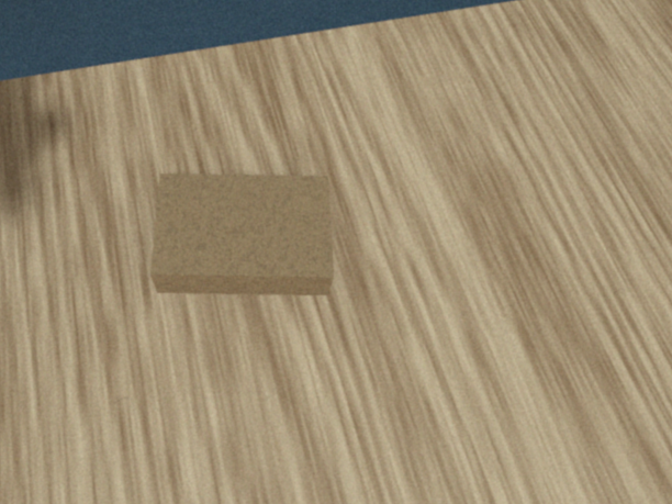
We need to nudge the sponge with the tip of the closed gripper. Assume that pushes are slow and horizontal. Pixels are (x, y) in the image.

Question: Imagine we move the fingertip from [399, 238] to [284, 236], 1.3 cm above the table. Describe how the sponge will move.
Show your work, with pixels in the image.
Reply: In the image, it goes mostly left.
The center of mass is at [243, 234].
The push's line passes through the center of mass.
Pushing left, through the center of mass, slides it with almost no turn.
Answer: It slides along with almost no turn.
